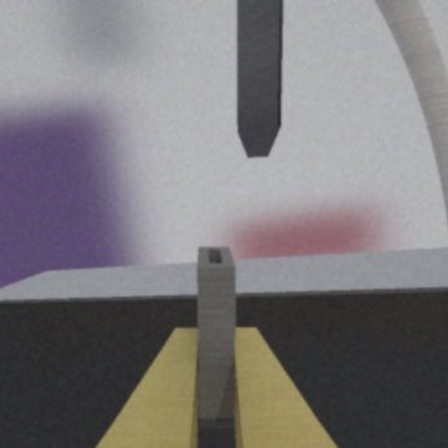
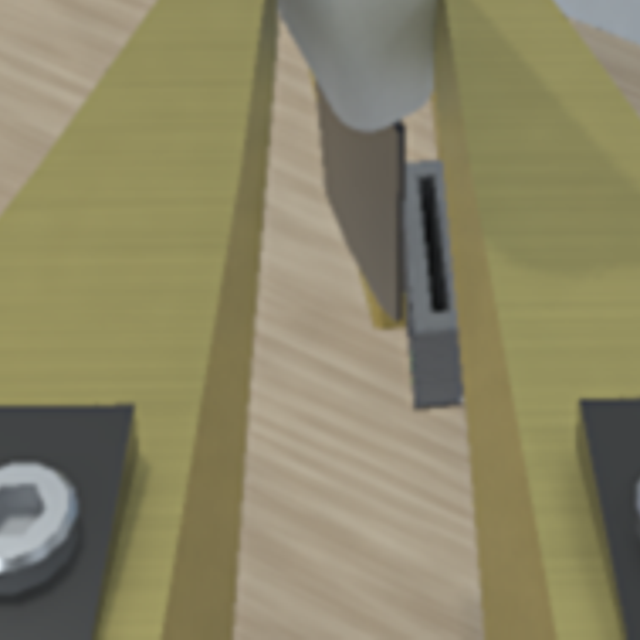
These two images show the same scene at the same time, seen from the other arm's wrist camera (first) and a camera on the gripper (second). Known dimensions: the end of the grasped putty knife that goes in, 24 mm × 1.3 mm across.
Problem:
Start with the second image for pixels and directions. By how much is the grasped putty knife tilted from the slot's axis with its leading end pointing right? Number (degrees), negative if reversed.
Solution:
0

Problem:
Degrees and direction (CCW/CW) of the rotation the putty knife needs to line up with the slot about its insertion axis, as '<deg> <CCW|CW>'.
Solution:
24 CW

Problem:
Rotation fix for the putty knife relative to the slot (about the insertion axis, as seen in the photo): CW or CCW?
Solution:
CW

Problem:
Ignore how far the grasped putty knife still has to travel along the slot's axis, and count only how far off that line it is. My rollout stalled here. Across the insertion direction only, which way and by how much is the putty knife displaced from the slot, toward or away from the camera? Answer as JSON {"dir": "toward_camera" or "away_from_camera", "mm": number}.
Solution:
{"dir": "toward_camera", "mm": 16.5}

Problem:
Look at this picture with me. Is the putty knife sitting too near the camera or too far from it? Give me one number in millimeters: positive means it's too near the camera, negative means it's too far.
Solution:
+16.5 mm
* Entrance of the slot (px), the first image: (214, 254)
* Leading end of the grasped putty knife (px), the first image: (257, 157)
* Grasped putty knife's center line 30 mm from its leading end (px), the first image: (258, 47)
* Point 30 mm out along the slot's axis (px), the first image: (214, 144)
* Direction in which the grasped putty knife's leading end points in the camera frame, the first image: [0.01, 0.96, 0.27]
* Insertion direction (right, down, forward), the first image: [0.00, 0.96, 0.27]
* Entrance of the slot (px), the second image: (433, 241)
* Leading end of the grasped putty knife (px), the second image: (363, 273)
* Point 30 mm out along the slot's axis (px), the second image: (435, 169)
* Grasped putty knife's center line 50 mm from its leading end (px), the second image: (357, 127)
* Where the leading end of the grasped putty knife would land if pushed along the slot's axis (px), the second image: (367, 331)
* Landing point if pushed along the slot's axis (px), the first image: (256, 246)
